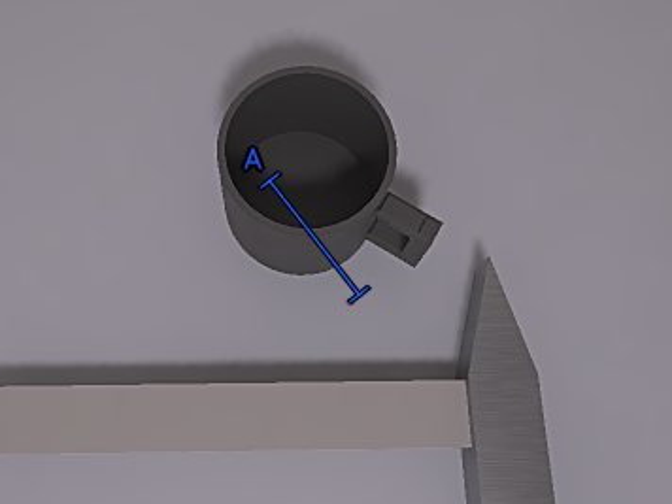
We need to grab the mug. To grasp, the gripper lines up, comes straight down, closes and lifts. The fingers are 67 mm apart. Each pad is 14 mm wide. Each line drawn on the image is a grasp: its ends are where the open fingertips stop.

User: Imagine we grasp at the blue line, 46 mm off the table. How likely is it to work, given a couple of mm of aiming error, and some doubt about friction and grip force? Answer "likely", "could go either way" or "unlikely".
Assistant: likely
